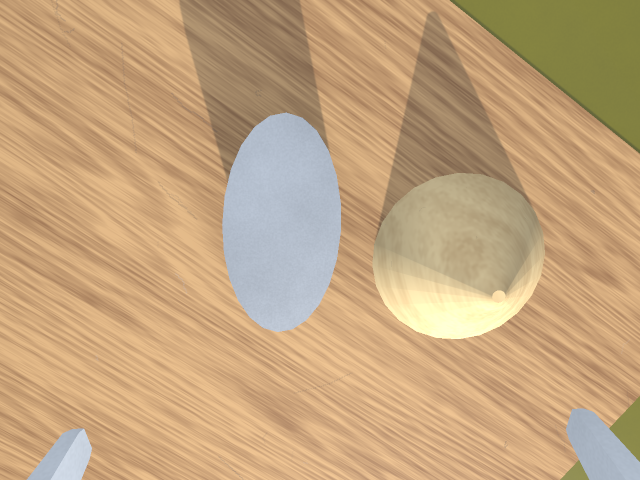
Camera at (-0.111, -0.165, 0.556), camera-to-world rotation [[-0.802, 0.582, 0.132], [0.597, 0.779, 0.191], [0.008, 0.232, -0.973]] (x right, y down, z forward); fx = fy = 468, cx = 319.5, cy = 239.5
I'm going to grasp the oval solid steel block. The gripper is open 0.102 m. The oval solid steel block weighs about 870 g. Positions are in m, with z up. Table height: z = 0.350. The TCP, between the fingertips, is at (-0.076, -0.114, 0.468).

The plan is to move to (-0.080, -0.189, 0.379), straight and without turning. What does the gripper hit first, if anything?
Nothing
